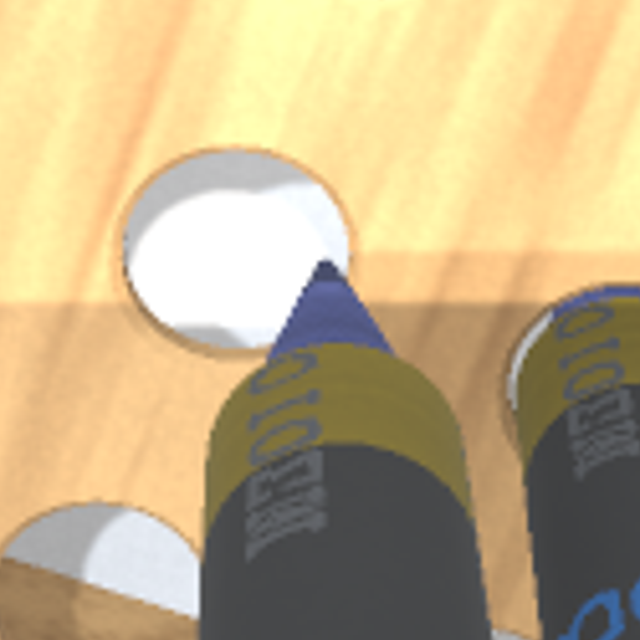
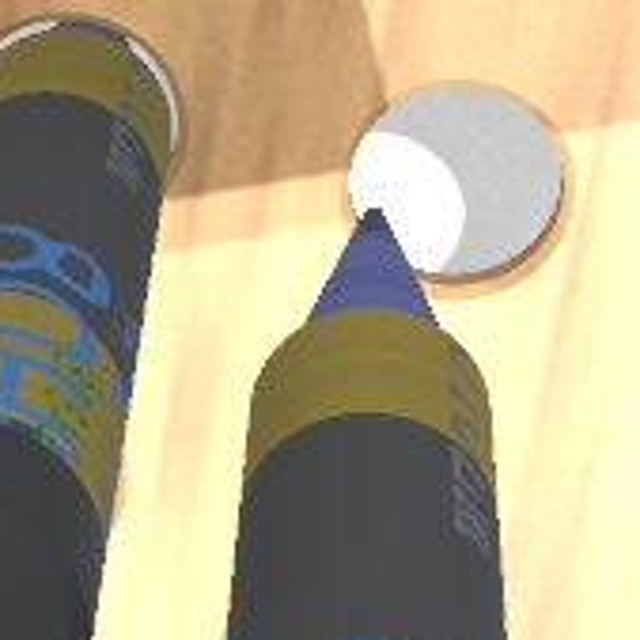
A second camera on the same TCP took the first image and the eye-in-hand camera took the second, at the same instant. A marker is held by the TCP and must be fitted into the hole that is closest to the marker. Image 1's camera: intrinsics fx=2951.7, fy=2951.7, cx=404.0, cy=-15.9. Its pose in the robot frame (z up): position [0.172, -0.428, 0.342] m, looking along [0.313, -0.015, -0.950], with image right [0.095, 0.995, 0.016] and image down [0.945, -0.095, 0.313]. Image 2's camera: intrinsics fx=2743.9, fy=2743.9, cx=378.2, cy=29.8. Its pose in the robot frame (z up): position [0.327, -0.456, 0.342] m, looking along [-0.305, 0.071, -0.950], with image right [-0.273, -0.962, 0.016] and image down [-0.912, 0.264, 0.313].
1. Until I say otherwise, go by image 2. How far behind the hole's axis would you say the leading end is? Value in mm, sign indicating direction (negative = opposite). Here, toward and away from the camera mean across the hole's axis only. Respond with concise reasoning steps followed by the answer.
Image 2: leading end at (374, 215), hole at (457, 191)
Image 1: leading end at (325, 269), hole at (235, 262)
Let g be the gap along the axis, d the offset away from image 2's camera, and s the offset to the right in image 2
s ≈ -6.2 mm
In image 2 it looks 1.1 mm out along the axis: 0.37 g + 0.93 d + 0.04 s = 1.1
In image 1 it looks -0.1 mm out along the axis: 0.4 g - 0.92 d = -0.1
Solving: g = 1.6 mm, d = 0.8 mm
So: 0.8
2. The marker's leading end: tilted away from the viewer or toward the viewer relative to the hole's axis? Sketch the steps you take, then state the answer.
Leading end at (374, 215)
50 mm back along its center line: (367, 583)
If it were straight, that would be at (386, 552)
The difference has a component of 29.7 px away from the viewer
At about 15.84 px/mm, that's 29.7 / 15.84 = 1.9 mm
Its tail end leans asin(1.9 / 50) = 2° that way, so its leading end points toward the viewer
So: toward
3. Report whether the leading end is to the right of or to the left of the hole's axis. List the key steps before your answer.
Leading end at (374, 215), hole at (457, 191)
Gap along the axis ≈ 1.6 mm
Pushed straight in, it lands at (373, 207)
Its miss has a component of 84.5 px to the left
Scale that way ≈ 13.55 px/mm
Offset = 84.5 / 13.55 = 6.2 mm
So: left
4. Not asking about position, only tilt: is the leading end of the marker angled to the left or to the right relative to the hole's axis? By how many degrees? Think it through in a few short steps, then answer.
Leading end at (374, 215)
50 mm back along its center line: (367, 583)
If it were straight, that would be at (386, 552)
The difference has a component of 22.0 px to the left
At about 17.82 px/mm, that's 22.0 / 17.82 = 1.2 mm
Its tail end leans asin(1.2 / 50) = 1° that way, so its leading end points to the right
So: right, 1°
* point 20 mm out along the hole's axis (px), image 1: (223, 390)
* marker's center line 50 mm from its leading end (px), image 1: (343, 624)
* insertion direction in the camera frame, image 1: [-0.02, -0.31, 0.95]
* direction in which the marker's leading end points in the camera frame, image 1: [-0.04, -0.28, 0.96]
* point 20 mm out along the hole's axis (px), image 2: (470, 301)
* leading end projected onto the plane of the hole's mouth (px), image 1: (326, 260)
